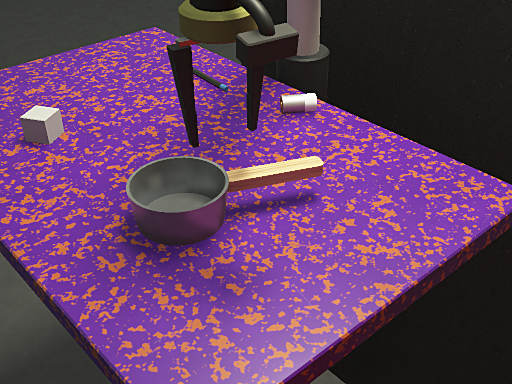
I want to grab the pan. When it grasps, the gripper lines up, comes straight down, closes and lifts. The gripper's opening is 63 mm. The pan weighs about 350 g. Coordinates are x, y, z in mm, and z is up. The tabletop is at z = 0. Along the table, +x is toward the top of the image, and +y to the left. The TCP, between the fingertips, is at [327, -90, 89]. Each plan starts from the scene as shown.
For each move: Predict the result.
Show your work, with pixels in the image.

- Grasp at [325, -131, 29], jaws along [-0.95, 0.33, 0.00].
Open fingertips: [253, 199] and [271, 170]
Their height above the table: 29 mm
Way in: clear.
The fingers overlap it by 15 mm from their tips.
Width at the pads: 31 mm
Once gripped, the pads press on it about 15° from head-on.
Weight: about 350 g
Center of mass: [188, 202], 89 mm horizontally from the middle of where it's gripped
That's more twist than the pads can resist.
Answer: It swings in the fingers, since they grip too far from its center of mass.

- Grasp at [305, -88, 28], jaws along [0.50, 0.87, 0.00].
Open fingertips: [199, 187] and [248, 203]
Their height above the table: 28 mm
Way in: clear.
The fingers overlap it by 20 mm from their tips.
Width at the pads: 13 mm
Once gripped, the pads press on it about 25° from head-on.
Weight: about 350 g
Center of mass: [188, 202], 42 mm horizontally from the middle of where it's gripped
That's more twist than the pads can resist.
Answer: It swings in the fingers, since they grip too far from its center of mass.
